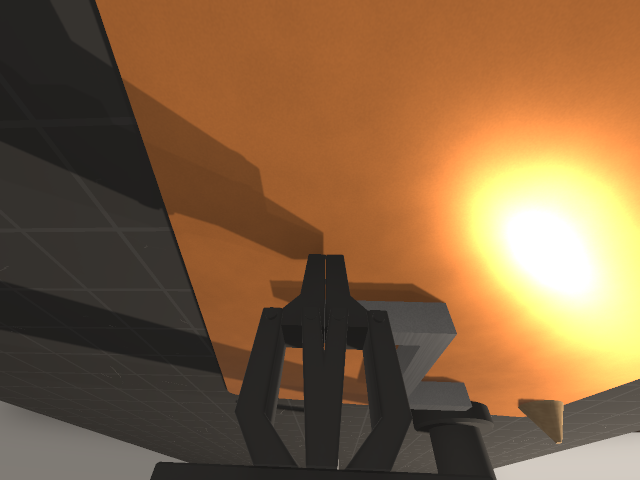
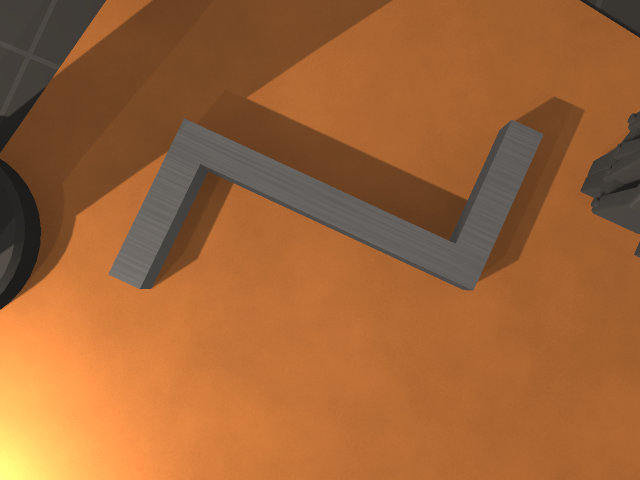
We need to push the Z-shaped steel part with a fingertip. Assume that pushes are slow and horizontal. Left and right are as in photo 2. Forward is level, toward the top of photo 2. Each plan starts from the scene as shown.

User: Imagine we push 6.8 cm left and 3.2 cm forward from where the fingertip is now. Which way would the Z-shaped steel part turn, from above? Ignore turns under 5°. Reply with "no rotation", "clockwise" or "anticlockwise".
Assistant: anticlockwise

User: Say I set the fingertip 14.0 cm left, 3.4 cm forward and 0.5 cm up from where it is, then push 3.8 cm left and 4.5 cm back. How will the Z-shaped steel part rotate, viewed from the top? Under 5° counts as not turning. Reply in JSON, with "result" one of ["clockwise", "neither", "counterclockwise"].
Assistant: {"result": "counterclockwise"}

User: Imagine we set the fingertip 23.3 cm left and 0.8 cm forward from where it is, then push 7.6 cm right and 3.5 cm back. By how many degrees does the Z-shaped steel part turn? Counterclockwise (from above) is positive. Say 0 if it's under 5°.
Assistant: 7

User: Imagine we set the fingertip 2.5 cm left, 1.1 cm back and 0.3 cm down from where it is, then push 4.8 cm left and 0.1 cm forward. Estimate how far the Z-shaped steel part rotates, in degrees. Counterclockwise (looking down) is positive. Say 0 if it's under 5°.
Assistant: 0

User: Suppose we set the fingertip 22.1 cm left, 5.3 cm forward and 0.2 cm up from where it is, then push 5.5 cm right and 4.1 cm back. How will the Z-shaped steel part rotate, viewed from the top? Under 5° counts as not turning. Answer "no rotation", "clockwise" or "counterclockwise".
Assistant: no rotation

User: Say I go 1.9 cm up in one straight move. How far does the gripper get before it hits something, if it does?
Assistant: All the way

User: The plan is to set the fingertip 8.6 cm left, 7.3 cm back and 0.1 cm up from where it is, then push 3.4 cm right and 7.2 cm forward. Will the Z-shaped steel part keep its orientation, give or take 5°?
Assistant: No

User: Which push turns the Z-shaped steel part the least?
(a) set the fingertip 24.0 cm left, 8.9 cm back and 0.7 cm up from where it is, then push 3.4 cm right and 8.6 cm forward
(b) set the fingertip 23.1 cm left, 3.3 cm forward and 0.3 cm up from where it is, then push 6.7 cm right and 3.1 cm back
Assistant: (b)

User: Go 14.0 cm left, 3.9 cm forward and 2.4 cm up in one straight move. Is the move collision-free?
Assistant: No
